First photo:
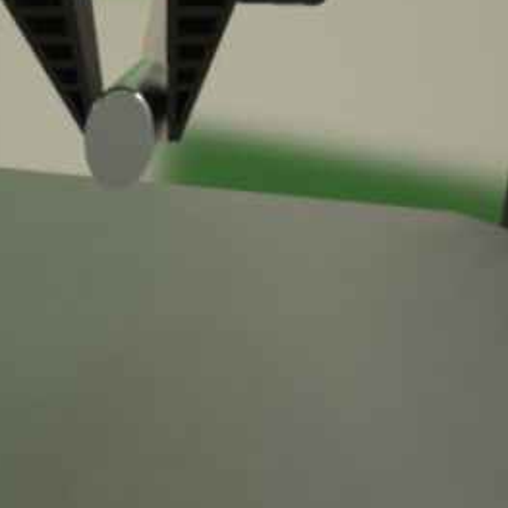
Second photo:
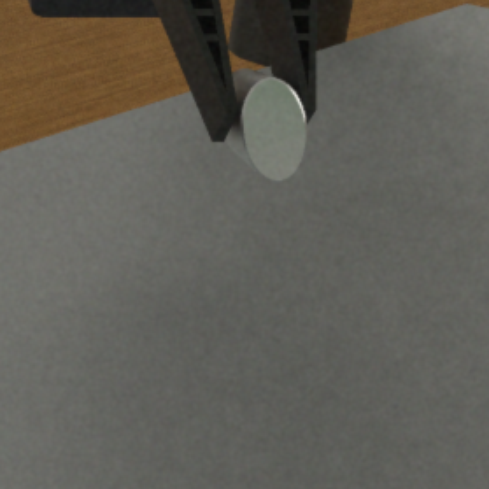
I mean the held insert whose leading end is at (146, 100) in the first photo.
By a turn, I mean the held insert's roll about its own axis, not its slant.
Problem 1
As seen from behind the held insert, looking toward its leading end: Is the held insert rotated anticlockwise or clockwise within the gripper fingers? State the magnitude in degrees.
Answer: 8 degrees clockwise

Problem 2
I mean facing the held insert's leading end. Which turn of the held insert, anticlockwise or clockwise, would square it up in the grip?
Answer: clockwise

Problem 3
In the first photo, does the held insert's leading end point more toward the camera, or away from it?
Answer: away

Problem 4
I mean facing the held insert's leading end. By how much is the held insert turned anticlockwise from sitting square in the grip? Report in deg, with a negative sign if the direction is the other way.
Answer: 8

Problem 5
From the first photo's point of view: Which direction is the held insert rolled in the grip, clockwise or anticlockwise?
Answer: clockwise
